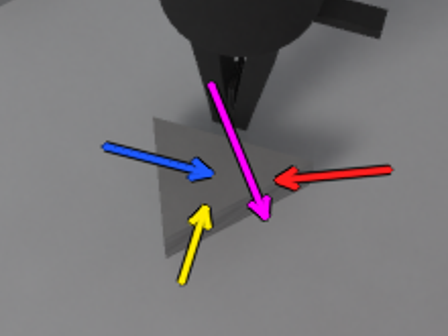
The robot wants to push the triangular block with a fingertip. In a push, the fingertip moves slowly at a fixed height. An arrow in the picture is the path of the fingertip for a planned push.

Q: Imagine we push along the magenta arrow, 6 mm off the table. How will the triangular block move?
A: It slides, and turns clockwise by about 35° (seen from above).
